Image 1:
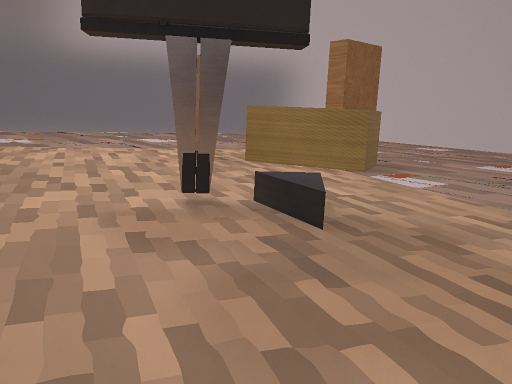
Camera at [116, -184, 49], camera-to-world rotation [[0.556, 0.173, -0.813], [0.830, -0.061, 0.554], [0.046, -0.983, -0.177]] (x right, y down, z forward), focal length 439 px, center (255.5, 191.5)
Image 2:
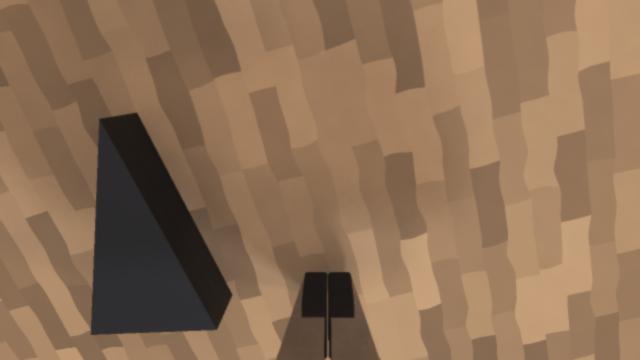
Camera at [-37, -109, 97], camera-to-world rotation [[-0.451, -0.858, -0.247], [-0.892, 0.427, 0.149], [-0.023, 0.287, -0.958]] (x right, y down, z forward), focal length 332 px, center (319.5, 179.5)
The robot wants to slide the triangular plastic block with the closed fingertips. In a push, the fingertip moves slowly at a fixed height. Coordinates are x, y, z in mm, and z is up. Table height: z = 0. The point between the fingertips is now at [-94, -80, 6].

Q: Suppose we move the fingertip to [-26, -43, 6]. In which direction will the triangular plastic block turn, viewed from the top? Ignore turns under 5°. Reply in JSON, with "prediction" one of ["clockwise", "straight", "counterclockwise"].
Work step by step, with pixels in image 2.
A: The push goes from [327, 289] to [106, 154].
In image 2, it goes mostly left.
The center of mass is at [152, 255]. Projected to the push's height, it's at [156, 251].
The push's line passes above the center of mass.
Pushing left, above the center of mass, turns it counterclockwise.
Answer: {"prediction": "counterclockwise"}

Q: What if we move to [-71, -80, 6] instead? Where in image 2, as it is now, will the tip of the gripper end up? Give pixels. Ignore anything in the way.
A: [293, 230]
